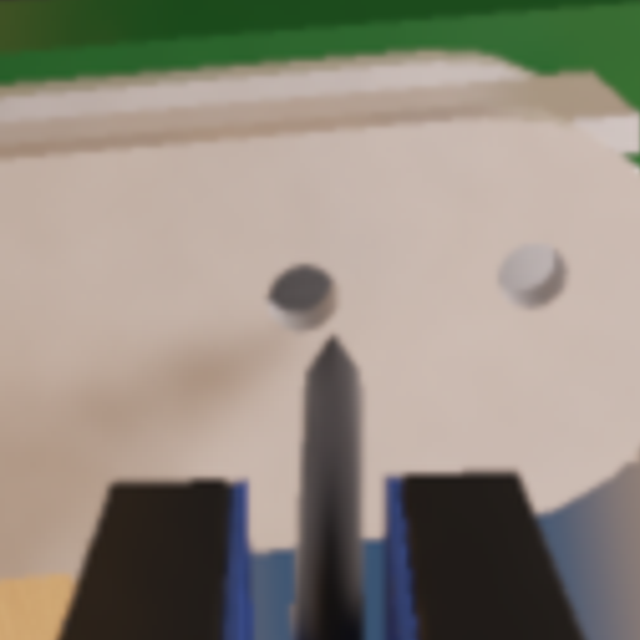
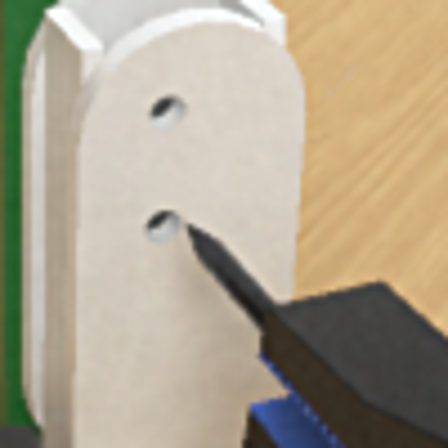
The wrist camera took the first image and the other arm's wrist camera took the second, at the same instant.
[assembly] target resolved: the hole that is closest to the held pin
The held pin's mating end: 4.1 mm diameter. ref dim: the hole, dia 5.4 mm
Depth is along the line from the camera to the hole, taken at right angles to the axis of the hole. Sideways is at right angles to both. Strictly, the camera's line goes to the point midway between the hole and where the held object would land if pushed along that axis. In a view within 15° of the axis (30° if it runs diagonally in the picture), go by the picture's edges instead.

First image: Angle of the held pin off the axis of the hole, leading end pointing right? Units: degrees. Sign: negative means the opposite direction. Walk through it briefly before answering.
Leading end at (333, 337)
30 mm back along its center line: (329, 585)
If it were straight, that would be at (400, 533)
The difference has a component of 84.3 px left
At about 17.17 px/mm, that's 84.3 / 17.17 = 4.9 mm
Its back end leans asin(4.9 / 30) = 9° that way, so its leading end points right
So: +9
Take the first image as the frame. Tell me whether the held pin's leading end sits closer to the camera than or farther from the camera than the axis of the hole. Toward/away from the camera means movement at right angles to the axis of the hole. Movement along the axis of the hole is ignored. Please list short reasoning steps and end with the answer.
The first image: leading end at (333, 337), hole at (303, 298)
The second image: leading end at (186, 224), hole at (163, 226)
Let g be the gap along the axis, d the offset away from the first image's camera, and s the offset to the right in the first image
s ≈ 1.2 mm
In the first image it looks 3.4 mm out along the axis: 0.38 g + 0.93 d - 0.01 s = 3.4
In the second image it looks 1.8 mm out along the axis: 0.62 g + 0.3 d - 0.73 s = 1.8
Solving: g = 3.2 mm, d = 2.4 mm
So: Farther
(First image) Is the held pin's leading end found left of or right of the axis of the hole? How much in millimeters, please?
1.2 mm right
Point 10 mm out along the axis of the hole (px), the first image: (319, 349)
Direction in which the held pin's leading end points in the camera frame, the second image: [-0.38, -0.53, 0.75]
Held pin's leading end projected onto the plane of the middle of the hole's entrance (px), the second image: (176, 213)
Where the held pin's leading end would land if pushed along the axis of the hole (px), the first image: (327, 320)
